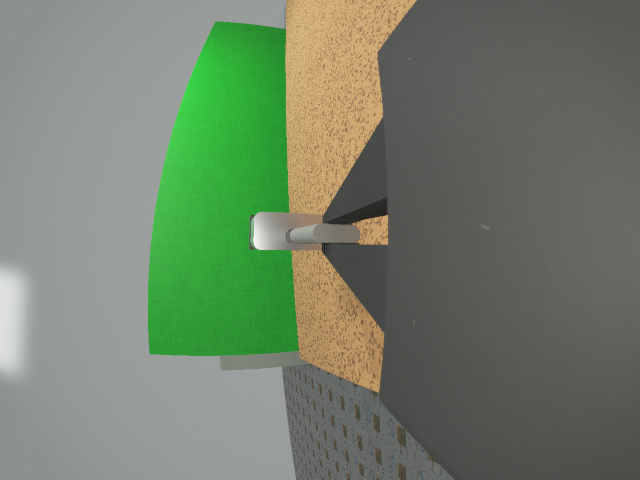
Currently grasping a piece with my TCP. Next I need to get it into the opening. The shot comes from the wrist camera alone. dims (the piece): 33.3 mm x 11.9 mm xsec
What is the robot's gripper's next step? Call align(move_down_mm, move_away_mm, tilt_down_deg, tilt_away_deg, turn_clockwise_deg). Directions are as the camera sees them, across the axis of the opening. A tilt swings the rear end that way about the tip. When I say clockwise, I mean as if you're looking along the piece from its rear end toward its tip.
align(0.1, 0.0, 0, 0, 0)
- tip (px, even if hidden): [309, 235]
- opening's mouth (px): [305, 236]
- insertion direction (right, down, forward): [-0.34, 0.02, 0.94]
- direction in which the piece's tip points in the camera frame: [-0.34, 0.01, 0.94]
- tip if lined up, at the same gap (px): [309, 236]
